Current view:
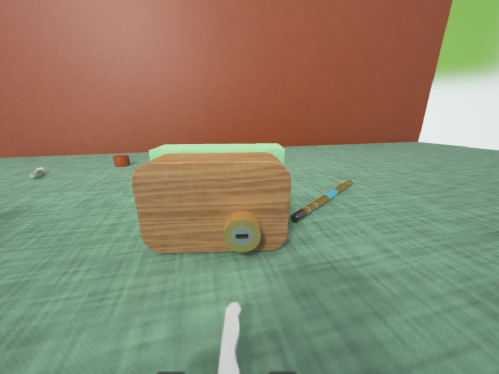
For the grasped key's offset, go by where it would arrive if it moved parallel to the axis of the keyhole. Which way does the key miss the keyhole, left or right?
left

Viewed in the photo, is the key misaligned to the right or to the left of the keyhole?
Left

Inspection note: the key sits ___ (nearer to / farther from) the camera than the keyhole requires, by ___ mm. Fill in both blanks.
Farther from, 7.9 mm

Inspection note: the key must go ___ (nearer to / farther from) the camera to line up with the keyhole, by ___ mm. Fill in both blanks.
Nearer to, 7.9 mm

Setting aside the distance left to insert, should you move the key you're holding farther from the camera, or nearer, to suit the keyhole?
Nearer
